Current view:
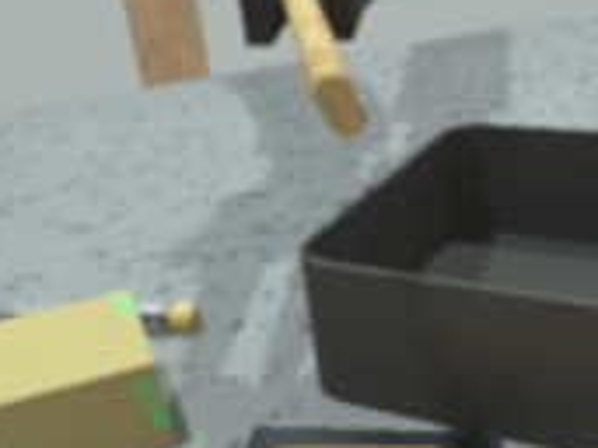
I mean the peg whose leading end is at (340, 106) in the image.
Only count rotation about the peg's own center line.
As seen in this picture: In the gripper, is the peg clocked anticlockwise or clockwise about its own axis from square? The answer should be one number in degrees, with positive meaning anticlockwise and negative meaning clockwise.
+22.3
